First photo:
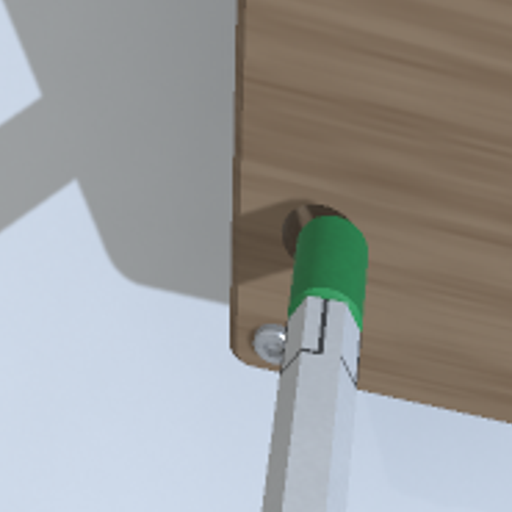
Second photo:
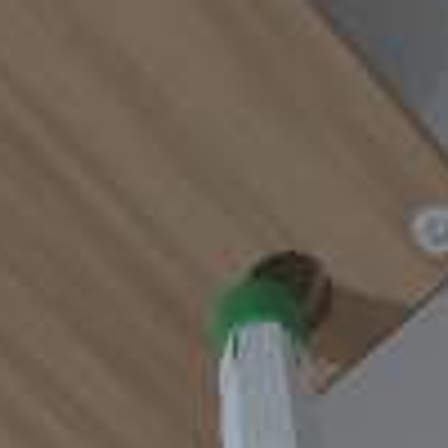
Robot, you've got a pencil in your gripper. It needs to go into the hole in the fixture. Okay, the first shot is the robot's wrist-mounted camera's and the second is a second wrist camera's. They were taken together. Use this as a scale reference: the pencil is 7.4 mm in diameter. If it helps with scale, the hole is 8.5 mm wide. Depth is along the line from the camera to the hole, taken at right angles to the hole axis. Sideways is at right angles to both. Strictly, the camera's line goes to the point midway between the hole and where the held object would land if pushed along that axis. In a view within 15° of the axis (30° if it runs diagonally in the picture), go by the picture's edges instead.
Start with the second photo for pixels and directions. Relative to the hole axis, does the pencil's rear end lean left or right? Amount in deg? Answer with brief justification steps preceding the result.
Leading end at x=258, y=316
30 mm back along its center line: x=270, y=421
If it were straight, that would be at x=315, y=416
The difference has a component of 40.8 px left
At about 12.94 px/mm, that's 40.8 / 12.94 = 3.2 mm
Its rear end leans asin(3.2 / 30) = 6° that way, so its leading end points right
Final answer: left, 6°
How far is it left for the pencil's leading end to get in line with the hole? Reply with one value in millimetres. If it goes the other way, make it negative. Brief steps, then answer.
Leading end at x=258, y=316, hole at x=289, y=296
Gap along the axis ≈ 4.0 mm
Pushed straight in, it lands at x=252, y=305
Its miss has a component of 36.5 px left
Scale that way ≈ 10.86 px/mm
Offset = 36.5 / 10.86 = 3.4 mm
Final answer: -3.4
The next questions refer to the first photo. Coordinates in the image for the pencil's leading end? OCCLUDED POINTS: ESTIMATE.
x=333, y=244
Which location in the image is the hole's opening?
x=321, y=240
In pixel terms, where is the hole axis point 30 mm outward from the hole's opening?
x=276, y=445
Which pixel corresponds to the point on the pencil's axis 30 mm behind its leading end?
x=312, y=437
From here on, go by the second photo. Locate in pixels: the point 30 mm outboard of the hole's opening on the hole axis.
x=349, y=390
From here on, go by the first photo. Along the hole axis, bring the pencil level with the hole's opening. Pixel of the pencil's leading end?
x=338, y=218
